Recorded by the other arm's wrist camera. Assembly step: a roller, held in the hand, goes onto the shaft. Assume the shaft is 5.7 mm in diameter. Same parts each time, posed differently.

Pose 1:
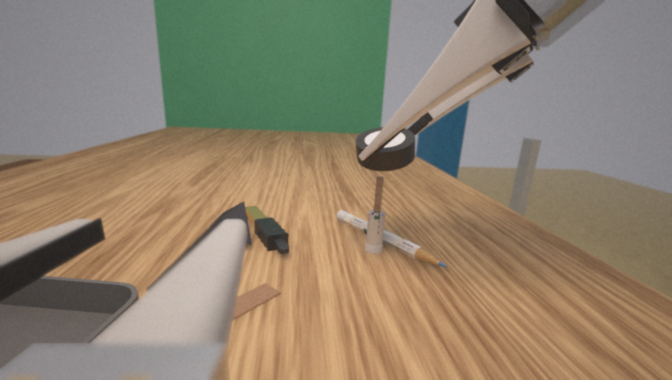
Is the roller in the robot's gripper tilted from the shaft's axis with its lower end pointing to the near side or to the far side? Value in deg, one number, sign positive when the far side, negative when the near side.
+18.2

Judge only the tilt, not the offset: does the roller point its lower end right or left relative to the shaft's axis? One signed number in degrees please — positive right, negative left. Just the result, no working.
+7.4

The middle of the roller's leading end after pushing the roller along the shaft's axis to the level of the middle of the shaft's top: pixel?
(383, 177)

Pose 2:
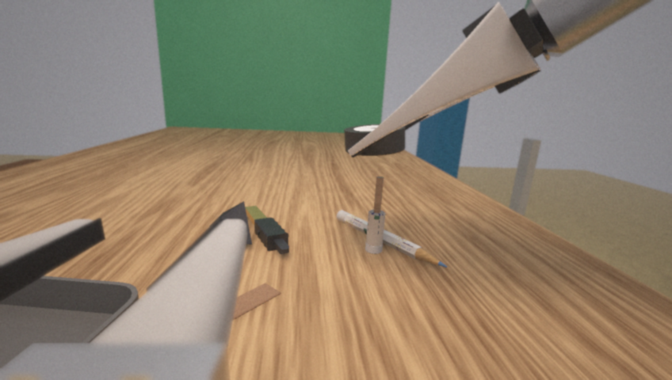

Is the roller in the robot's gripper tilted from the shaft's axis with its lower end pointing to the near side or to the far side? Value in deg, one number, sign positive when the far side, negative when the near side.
+2.4

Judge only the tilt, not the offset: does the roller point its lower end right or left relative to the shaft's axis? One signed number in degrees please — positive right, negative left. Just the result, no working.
+6.0

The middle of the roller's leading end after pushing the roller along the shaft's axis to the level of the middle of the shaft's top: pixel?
(372, 179)

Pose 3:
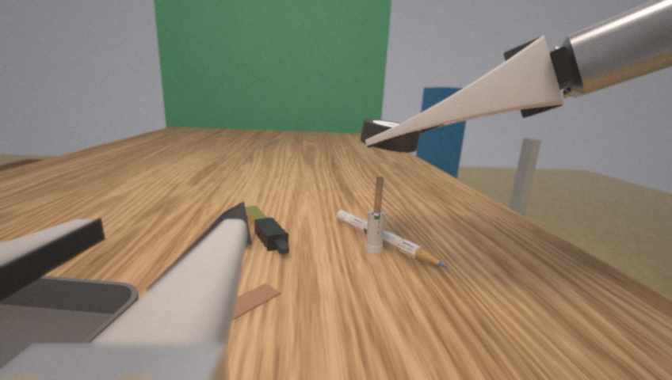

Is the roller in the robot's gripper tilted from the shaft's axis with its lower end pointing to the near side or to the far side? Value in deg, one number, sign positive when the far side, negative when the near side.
+2.0

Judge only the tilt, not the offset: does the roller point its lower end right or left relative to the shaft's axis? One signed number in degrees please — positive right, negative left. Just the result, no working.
-6.6

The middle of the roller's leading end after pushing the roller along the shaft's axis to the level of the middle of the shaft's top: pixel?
(385, 176)

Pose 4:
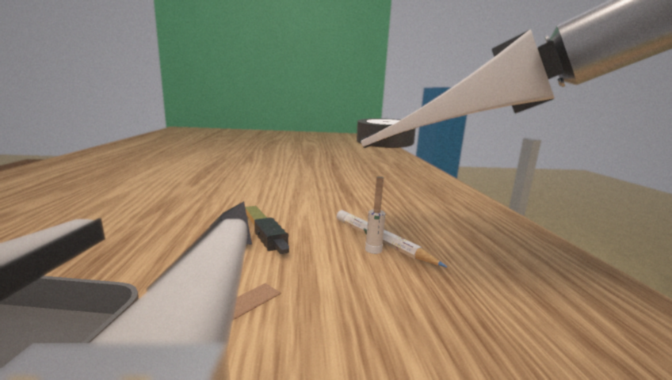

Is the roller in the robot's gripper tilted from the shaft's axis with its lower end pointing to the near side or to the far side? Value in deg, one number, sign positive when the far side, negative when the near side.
+2.5

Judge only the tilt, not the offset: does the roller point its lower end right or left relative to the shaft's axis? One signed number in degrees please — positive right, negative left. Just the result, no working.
+1.3

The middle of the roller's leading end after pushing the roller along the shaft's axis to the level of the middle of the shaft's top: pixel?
(382, 176)

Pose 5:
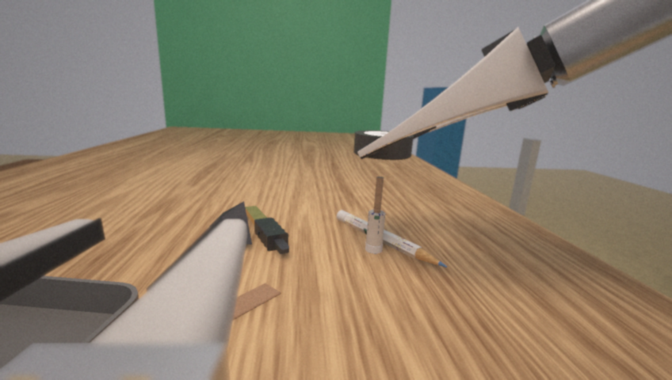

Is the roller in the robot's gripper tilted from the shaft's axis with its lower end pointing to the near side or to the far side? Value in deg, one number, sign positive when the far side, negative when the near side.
0.0

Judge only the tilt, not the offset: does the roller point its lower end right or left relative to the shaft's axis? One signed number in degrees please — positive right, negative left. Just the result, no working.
0.0

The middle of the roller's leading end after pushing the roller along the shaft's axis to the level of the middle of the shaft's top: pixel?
(380, 177)

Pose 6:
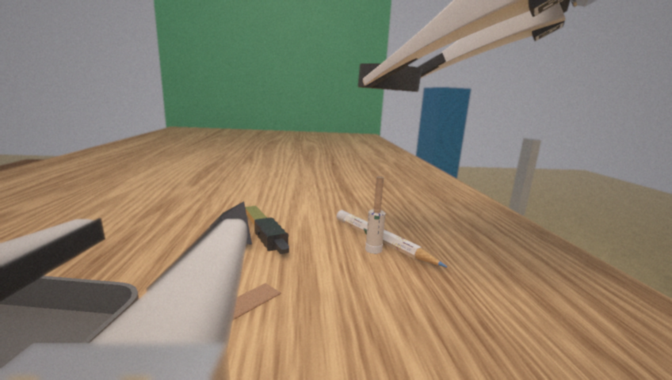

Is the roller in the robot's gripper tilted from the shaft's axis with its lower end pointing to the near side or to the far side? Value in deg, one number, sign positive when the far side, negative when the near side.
+1.1

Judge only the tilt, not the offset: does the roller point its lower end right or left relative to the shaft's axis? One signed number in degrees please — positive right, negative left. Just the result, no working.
-1.7

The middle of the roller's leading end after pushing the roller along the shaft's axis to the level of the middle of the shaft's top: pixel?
(380, 177)
